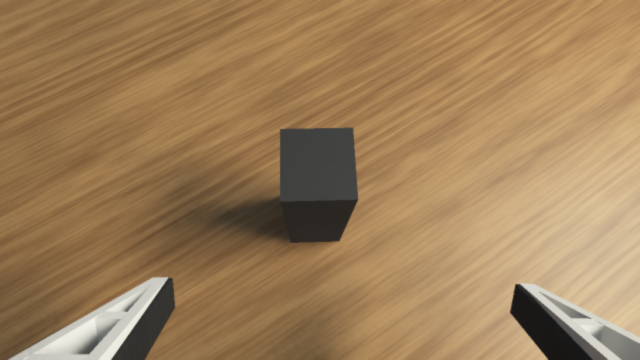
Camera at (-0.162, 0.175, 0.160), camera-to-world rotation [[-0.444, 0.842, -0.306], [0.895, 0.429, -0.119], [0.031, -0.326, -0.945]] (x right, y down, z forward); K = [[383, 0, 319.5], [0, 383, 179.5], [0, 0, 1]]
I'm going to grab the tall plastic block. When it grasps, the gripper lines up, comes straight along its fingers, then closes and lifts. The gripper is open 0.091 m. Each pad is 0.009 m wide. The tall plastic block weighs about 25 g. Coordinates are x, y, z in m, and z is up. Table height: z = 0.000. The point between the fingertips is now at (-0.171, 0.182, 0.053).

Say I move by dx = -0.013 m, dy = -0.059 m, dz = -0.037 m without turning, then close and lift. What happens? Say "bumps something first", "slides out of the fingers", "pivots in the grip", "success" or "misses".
bumps something first

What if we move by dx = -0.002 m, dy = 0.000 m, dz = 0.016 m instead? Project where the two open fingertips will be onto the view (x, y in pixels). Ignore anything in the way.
(155, 282) and (549, 288)
